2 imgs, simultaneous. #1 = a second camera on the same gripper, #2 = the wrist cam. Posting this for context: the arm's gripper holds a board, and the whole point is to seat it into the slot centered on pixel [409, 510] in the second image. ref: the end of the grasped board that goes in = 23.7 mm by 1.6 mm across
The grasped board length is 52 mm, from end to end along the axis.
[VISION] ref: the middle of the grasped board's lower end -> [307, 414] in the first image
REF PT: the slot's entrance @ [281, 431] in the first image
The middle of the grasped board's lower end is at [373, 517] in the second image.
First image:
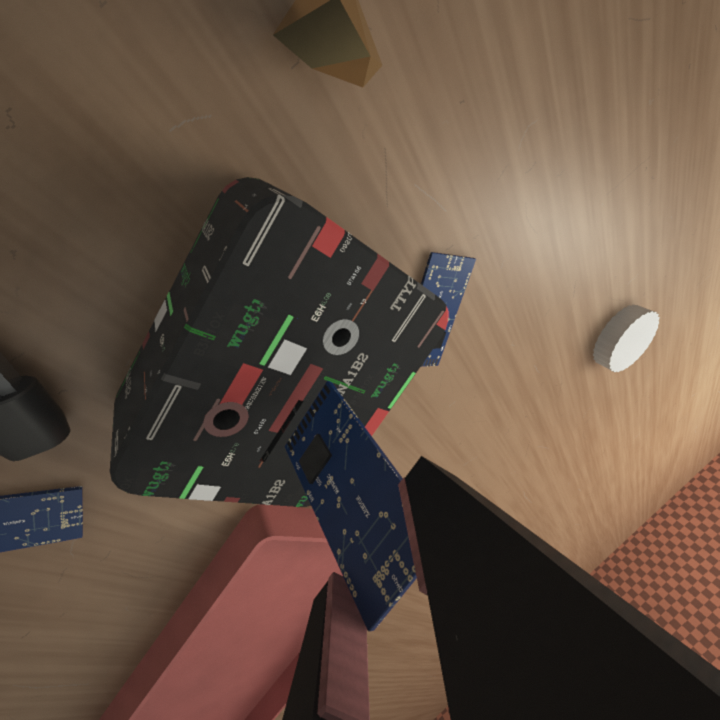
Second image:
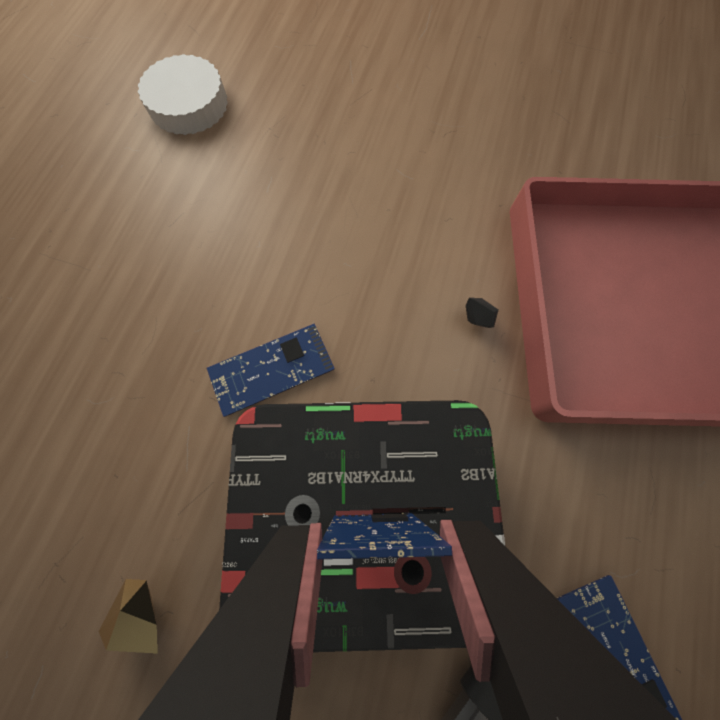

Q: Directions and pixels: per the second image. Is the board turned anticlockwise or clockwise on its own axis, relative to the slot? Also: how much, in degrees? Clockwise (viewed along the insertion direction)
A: 0°
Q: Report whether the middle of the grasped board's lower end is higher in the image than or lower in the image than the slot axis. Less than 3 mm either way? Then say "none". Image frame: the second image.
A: none
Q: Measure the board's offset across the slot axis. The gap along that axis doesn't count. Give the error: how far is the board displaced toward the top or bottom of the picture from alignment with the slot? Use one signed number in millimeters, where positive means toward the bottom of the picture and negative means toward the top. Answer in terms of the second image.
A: +1 mm
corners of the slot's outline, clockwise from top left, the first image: [298, 399], [303, 401], [264, 462], [259, 461]
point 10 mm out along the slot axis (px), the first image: [291, 453]
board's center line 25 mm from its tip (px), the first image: [344, 478]
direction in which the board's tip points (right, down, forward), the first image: [-0.45, -0.48, 0.75]
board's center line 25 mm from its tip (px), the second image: [377, 529]
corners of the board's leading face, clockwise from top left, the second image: [334, 515], [411, 513], [412, 519], [334, 521]
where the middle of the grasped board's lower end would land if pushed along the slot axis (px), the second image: [372, 514]
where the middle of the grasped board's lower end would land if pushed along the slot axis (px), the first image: [298, 399]
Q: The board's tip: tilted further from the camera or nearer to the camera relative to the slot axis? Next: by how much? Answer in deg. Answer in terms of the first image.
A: 0°
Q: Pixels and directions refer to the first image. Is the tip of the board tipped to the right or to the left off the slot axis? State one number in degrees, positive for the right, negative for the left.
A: 0
